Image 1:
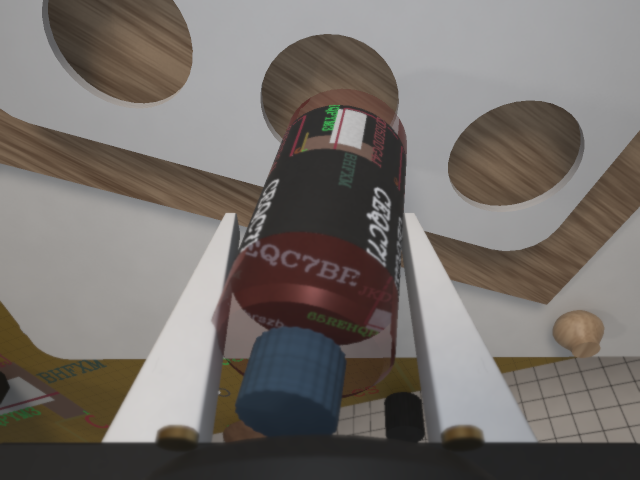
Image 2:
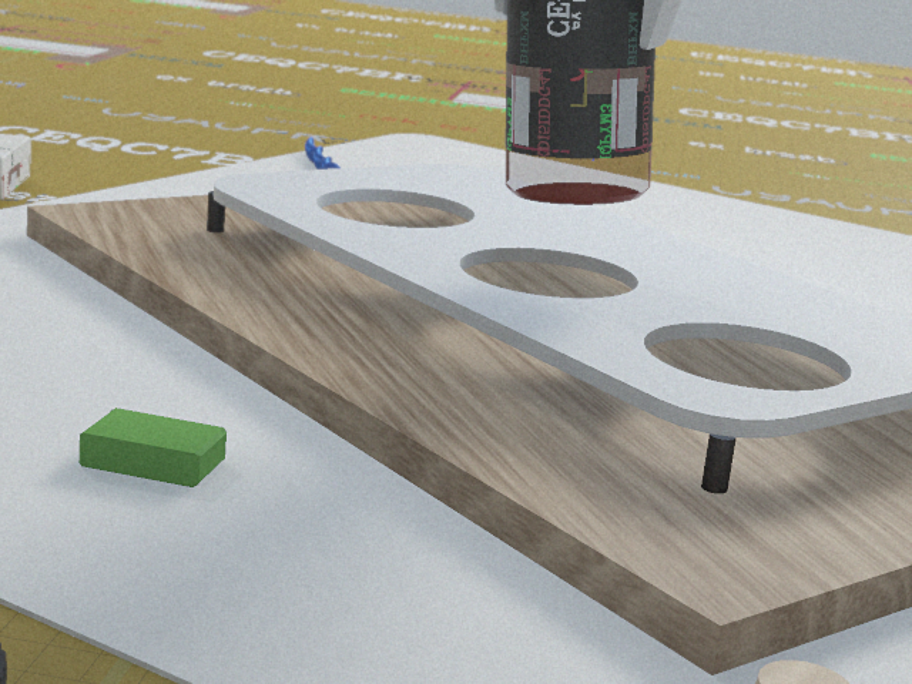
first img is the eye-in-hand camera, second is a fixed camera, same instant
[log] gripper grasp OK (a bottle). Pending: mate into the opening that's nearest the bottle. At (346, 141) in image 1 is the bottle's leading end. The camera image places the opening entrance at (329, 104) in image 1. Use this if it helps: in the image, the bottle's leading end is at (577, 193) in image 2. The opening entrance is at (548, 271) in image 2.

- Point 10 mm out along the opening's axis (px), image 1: (327, 119)
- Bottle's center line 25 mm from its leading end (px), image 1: (334, 195)
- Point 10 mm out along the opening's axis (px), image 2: (553, 231)
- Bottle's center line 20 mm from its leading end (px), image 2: (579, 107)
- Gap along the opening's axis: 21 mm
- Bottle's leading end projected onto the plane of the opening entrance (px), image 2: (567, 277)
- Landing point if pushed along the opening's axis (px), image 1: (347, 107)
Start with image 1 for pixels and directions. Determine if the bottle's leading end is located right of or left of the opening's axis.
Right
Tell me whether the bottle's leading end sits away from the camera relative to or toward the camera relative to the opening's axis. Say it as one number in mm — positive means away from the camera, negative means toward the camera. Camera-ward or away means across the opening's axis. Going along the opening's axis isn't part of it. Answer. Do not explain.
1
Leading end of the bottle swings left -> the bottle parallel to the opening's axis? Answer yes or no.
Yes
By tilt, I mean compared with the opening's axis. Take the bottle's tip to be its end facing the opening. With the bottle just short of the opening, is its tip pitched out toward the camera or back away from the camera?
Out toward the camera
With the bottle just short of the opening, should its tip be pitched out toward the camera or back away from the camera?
Back away from the camera
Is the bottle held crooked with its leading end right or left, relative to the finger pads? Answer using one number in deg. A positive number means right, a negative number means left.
9
